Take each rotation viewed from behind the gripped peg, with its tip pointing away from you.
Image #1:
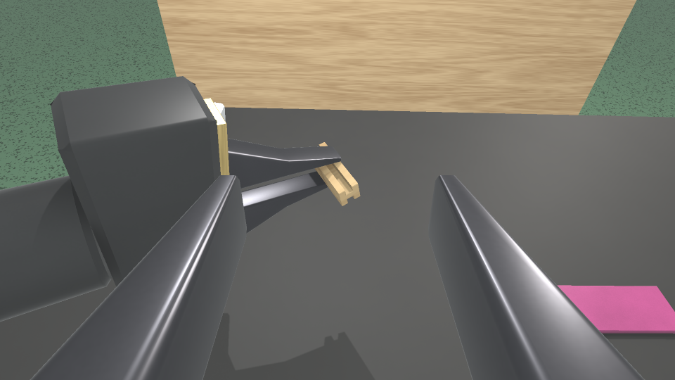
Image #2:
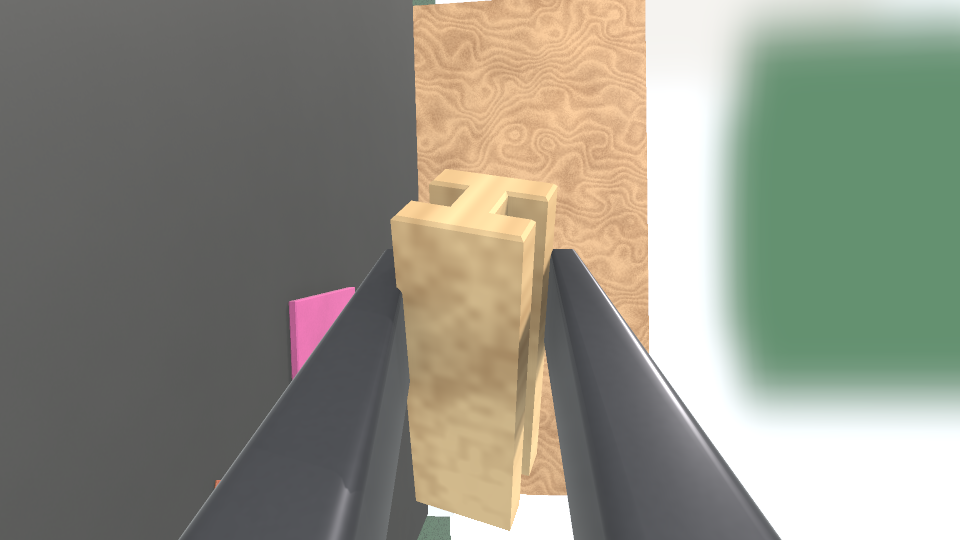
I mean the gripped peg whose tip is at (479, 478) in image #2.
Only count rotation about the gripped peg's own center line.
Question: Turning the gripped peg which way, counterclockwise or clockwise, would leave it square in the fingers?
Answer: counterclockwise
